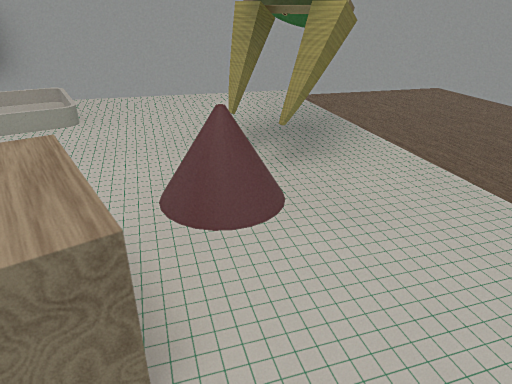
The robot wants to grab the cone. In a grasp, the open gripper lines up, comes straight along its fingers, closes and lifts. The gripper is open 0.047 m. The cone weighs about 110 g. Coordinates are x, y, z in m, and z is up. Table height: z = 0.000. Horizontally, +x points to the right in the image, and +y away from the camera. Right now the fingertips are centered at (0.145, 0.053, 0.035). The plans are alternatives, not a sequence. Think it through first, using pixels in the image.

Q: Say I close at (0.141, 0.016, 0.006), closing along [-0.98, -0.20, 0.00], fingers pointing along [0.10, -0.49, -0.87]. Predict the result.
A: Open fingertips: (218, 174) and (281, 169)
Their height above the table: 0.006 m
Way in: a finger hits the cone at (216, 156).
Answer: A finger hits the cone on the way in.

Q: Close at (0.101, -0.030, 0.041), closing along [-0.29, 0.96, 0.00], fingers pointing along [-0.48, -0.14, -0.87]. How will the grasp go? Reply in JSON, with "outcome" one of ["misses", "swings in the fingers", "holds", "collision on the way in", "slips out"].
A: Open fingertips: (175, 134) and (183, 161)
Their height above the table: 0.041 m
Way in: clear.
Between the pads: nothing. They close 0.007 m to the side of it.
Answer: {"outcome": "misses"}
